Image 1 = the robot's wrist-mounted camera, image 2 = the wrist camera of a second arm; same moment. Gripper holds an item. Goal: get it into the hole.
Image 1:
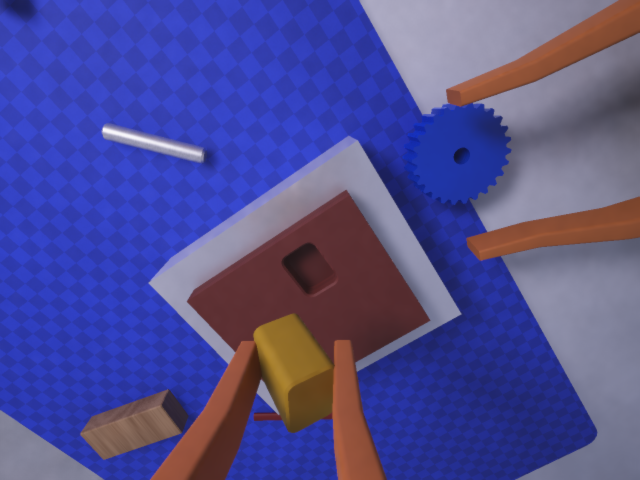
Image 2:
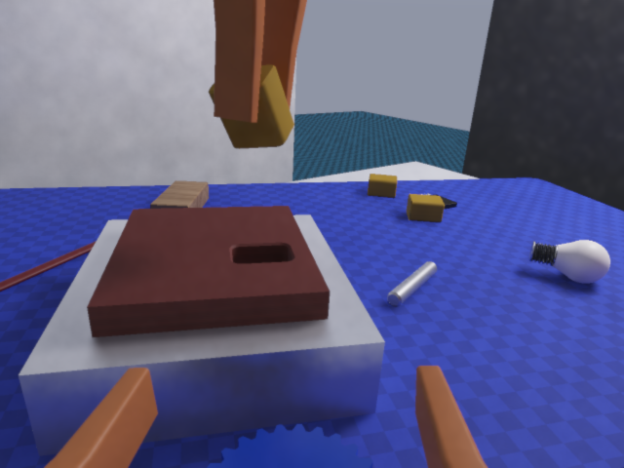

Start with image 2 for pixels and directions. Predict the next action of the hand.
Swing the item's rear end 19 deg right and 21 deg away from the camera, pivoting on its leading end. Twist it 31 deg counterclockwise, as seen from its rear end. Shift the item 0.07 cm left and 1.42 cm towards the camera. Then guide it straight in.
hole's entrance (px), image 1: (310, 270)
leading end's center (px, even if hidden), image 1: (278, 343)
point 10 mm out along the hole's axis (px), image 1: (310, 280)
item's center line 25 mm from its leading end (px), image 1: (310, 397)
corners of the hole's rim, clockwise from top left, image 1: (280, 261), (311, 241), (339, 279), (309, 298)
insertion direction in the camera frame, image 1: [-0.05, -0.36, 0.93]
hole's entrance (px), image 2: (261, 252)
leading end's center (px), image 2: (264, 136)
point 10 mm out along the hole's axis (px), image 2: (261, 231)
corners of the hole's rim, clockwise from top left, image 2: (231, 245), (287, 242), (294, 260), (233, 263)
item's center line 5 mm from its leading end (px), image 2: (260, 126)
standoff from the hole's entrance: 4.72 cm
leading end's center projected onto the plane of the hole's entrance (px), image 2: (263, 239)
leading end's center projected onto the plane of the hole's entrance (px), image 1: (284, 281)
